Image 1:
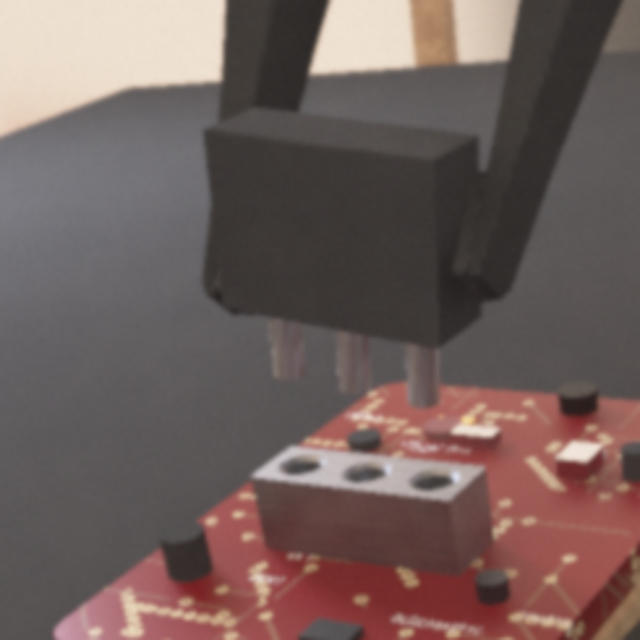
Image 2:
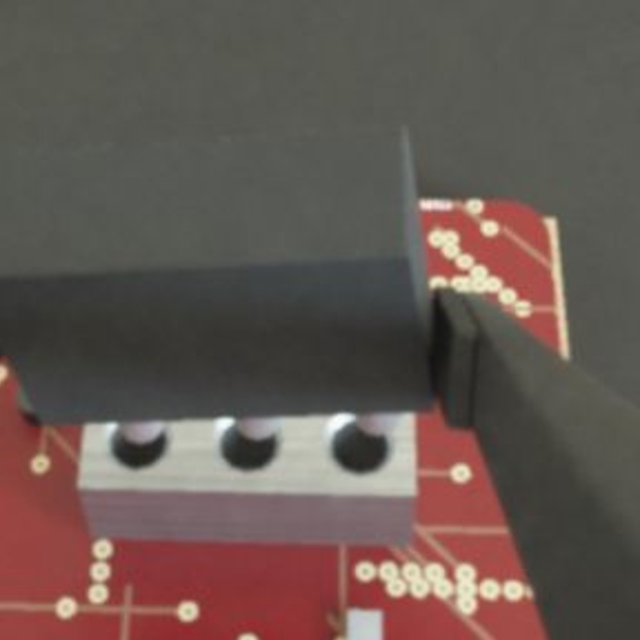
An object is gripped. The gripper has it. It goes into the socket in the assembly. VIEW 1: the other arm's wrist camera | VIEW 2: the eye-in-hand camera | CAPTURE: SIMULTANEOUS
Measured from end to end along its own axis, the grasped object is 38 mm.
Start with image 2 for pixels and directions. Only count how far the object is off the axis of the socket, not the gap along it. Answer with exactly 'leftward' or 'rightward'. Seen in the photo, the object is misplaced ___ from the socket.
rightward
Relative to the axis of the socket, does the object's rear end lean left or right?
Left
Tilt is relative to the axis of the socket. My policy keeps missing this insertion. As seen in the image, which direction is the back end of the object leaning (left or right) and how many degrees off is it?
Left, 6 degrees
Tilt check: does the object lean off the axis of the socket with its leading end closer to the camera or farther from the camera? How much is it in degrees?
Closer, 1°
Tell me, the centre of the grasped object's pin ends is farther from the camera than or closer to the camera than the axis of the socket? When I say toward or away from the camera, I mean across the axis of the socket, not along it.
Closer
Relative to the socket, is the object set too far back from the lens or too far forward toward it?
Too far forward toward the lens, 4 mm.
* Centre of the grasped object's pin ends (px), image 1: [355, 387]
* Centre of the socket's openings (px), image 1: [366, 472]
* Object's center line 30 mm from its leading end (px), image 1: [342, 191]
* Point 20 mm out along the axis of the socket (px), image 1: [345, 348]
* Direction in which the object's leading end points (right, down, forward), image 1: [0.02, 0.82, 0.57]
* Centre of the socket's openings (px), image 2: [247, 440]
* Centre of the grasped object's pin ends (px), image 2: [258, 417]
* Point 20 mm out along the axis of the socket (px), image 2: [236, 346]
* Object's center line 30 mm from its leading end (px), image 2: [203, 254]
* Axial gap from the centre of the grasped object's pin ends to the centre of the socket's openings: 1.2 cm
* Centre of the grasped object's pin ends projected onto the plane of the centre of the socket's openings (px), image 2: [264, 472]
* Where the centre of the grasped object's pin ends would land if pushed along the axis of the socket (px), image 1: [367, 461]
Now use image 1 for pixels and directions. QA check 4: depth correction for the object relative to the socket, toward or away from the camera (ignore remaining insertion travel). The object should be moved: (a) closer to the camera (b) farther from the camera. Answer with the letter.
a
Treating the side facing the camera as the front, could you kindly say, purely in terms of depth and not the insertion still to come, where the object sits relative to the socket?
Behind it
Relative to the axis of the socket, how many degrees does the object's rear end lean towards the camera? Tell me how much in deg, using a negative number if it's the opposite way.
+4
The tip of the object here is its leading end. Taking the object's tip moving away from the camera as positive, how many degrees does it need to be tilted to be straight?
-4°
